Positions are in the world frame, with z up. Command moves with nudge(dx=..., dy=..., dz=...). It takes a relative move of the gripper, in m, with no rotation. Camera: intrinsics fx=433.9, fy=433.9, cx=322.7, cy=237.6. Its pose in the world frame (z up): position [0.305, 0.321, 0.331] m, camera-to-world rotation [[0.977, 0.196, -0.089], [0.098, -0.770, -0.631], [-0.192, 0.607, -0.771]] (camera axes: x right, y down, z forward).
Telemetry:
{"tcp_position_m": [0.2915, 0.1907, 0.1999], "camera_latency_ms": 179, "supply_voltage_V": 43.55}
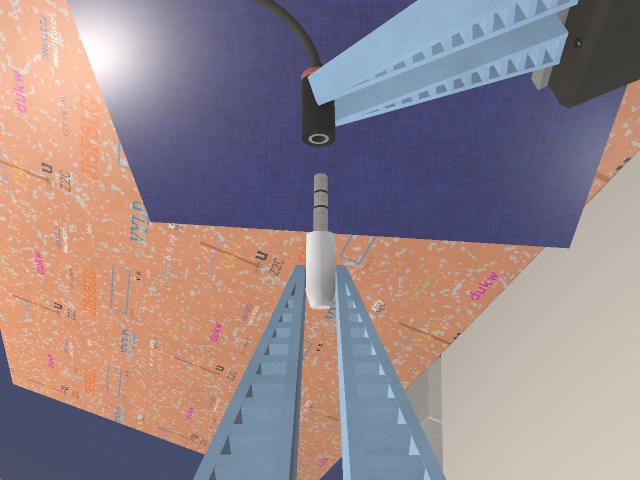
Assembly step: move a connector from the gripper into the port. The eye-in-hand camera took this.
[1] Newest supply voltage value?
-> 43.55 V

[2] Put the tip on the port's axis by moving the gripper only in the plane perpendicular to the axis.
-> nudge(dx=-0.0007, dy=-0.0015, dz=-0.0008)
